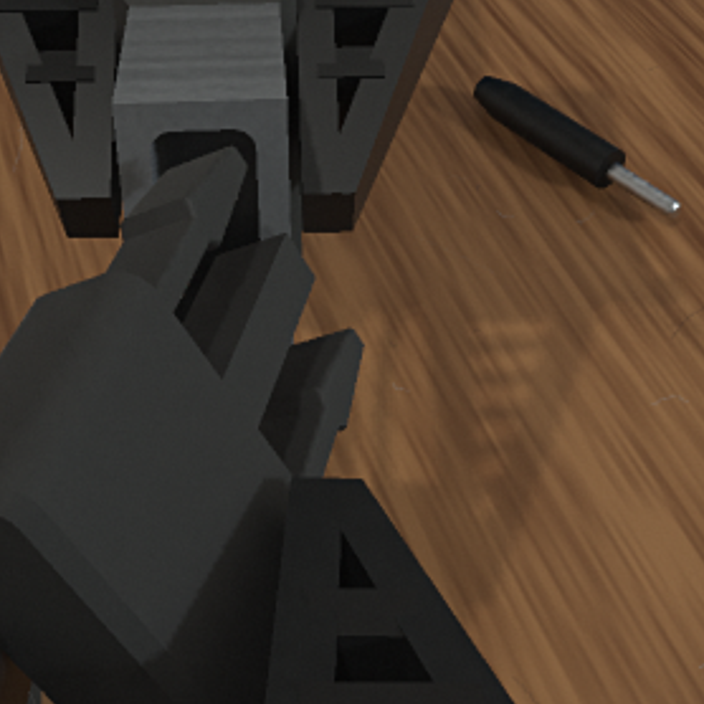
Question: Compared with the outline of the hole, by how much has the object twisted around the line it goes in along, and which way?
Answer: Anticlockwise, 29°.

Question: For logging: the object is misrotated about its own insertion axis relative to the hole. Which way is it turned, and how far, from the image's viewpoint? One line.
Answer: counterclockwise 29 degrees

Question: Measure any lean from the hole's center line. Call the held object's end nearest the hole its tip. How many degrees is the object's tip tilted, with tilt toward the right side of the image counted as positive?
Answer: 17°

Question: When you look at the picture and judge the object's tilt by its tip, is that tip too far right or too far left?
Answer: The tip is too far right.

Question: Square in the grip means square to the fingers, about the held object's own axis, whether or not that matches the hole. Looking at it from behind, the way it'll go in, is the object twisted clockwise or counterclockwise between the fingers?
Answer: counterclockwise

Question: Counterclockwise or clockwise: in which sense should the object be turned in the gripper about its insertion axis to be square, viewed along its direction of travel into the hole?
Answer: Clockwise

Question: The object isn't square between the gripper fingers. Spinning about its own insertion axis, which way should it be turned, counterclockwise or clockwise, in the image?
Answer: clockwise

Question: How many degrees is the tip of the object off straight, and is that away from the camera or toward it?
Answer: 5°, toward the camera

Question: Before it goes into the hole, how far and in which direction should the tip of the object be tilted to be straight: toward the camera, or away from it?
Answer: 5° away from the camera

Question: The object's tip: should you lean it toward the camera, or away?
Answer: away

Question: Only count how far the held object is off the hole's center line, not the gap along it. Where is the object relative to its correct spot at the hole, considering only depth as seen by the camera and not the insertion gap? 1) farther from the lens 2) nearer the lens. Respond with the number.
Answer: 2

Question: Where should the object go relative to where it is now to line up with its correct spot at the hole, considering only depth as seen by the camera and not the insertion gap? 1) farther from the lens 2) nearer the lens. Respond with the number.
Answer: 1

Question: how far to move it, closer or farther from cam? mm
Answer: farther, 3 mm

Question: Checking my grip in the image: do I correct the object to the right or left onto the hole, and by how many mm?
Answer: Left, 4 mm
